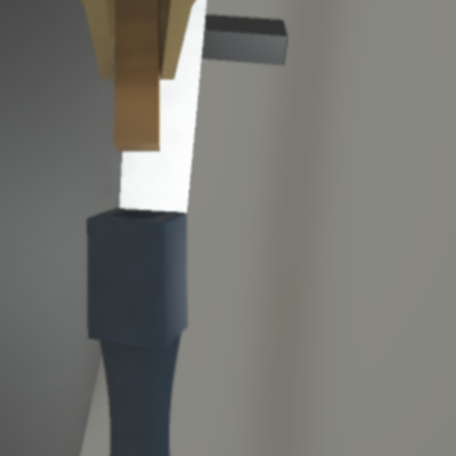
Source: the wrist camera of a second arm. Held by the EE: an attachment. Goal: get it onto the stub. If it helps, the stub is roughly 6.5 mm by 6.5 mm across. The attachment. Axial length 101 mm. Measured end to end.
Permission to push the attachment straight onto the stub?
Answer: No. Swing the attachment's tail end 13.8° closer to the camera, pivoting on its leading end. Roll it 16.8° clockwise, as seen from its tail end. Then push it straight on.
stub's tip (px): [137, 148]
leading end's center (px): [137, 214]
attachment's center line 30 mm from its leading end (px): [139, 421]
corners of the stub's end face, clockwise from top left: [113, 144], [159, 144], [160, 152], [118, 152]
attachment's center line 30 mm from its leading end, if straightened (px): [137, 437]
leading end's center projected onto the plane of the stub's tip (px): [137, 148]
